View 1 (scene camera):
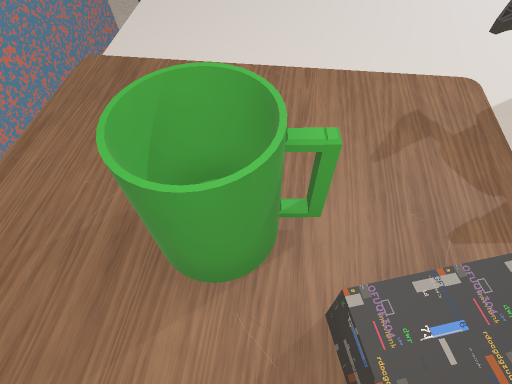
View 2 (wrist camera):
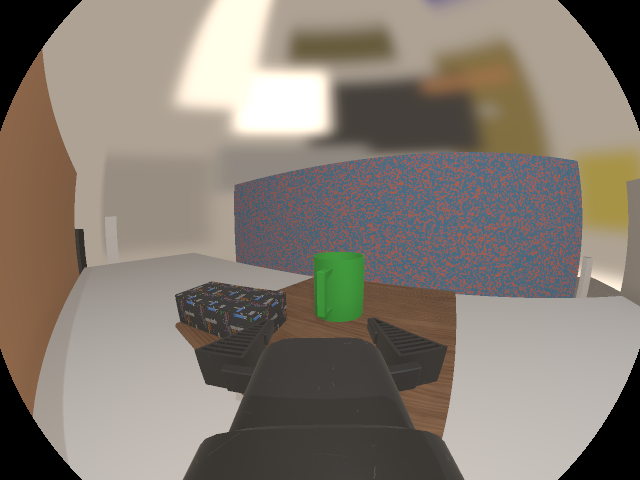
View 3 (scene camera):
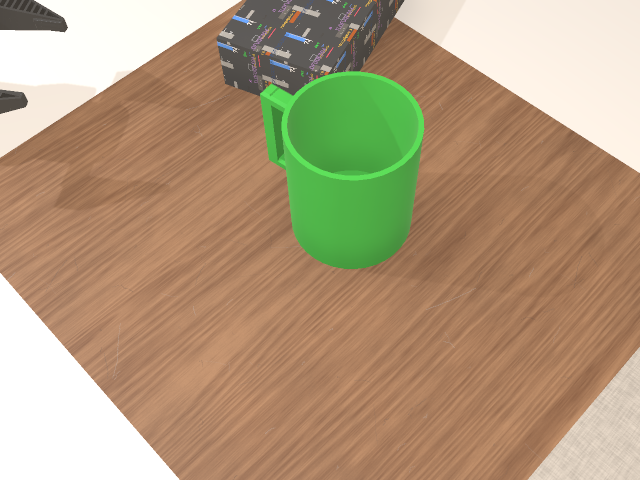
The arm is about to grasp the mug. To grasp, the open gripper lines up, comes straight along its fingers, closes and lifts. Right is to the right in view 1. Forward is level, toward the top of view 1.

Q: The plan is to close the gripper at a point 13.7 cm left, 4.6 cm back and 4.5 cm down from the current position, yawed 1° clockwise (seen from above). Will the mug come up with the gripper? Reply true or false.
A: false
